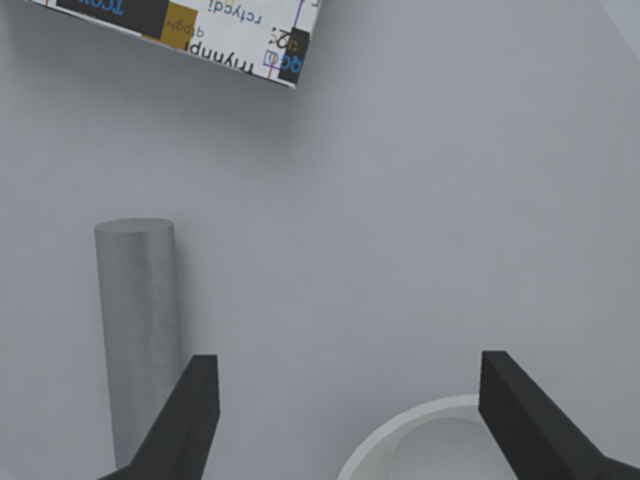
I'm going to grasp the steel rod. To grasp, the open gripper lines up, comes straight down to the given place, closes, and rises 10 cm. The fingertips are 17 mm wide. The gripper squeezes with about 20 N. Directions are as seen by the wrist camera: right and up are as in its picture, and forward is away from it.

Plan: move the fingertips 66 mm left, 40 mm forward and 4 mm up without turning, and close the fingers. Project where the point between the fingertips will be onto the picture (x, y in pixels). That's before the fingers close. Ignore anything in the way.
(140, 338)

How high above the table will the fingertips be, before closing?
12 mm

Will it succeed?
Yes.
